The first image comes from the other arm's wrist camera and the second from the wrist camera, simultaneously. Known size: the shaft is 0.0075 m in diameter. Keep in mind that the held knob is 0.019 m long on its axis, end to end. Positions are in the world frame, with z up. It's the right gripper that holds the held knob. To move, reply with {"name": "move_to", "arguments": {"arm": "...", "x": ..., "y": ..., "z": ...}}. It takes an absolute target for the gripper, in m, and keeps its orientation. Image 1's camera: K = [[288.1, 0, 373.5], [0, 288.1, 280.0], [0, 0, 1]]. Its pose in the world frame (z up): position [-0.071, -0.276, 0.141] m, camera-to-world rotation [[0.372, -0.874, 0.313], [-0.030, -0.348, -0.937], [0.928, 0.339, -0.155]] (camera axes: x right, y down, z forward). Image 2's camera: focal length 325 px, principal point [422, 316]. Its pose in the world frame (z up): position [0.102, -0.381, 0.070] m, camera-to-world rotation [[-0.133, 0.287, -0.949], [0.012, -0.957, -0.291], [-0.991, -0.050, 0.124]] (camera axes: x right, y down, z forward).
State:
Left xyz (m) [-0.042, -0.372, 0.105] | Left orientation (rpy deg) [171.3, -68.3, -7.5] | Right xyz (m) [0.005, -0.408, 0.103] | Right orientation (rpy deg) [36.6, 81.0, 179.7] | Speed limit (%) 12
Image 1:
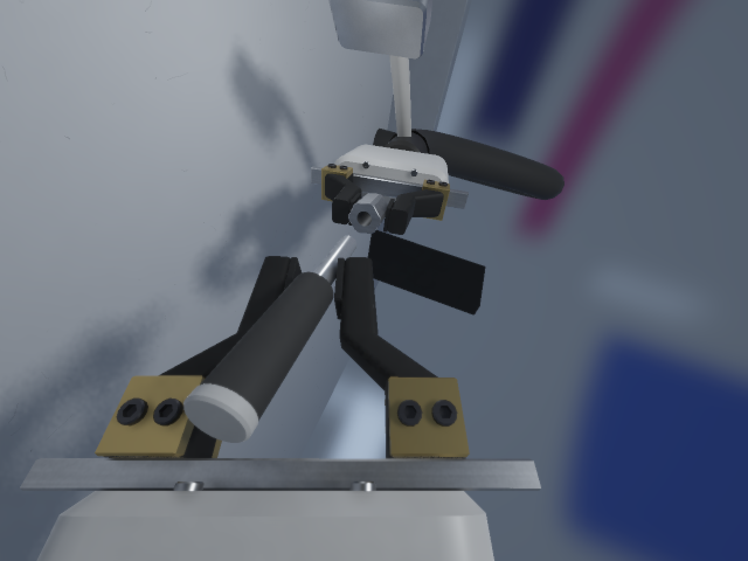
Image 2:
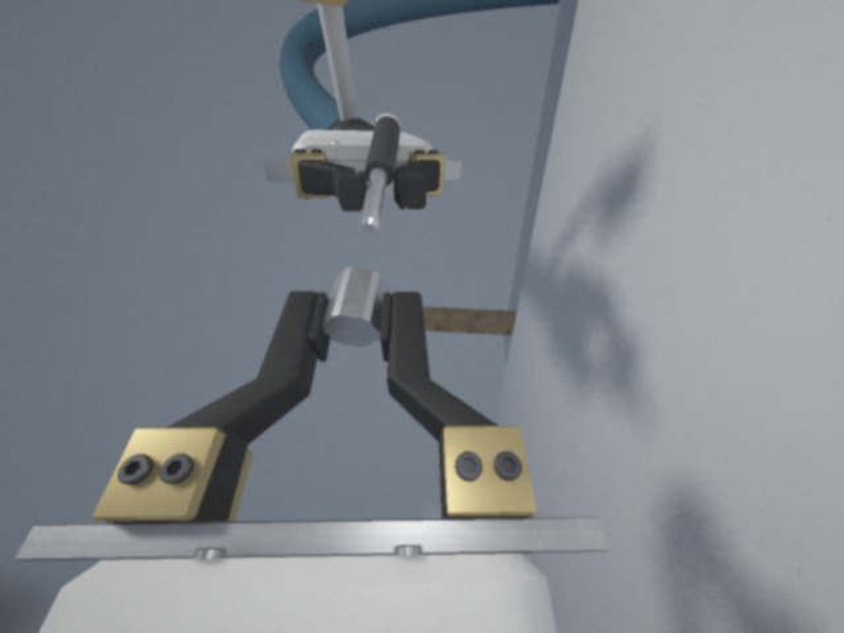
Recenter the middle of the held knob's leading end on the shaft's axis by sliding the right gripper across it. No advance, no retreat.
{"name": "move_to", "arguments": {"arm": "right", "x": 0.005, "y": -0.408, "z": 0.104}}

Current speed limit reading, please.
12%
